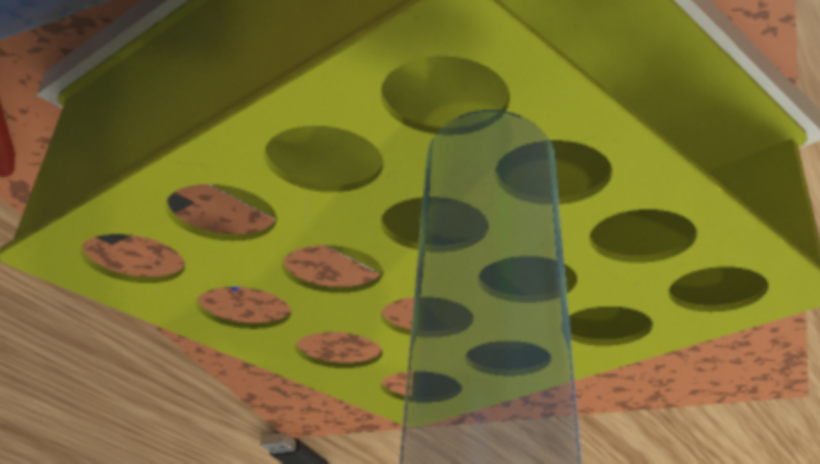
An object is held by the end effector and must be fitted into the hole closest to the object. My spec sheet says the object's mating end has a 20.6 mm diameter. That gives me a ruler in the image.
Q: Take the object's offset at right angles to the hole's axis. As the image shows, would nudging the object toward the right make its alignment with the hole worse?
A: Yes
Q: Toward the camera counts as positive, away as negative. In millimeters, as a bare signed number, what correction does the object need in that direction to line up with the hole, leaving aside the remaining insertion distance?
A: -3.4
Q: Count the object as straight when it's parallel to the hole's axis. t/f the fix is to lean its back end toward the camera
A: false
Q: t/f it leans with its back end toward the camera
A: true
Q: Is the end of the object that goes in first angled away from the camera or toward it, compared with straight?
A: away
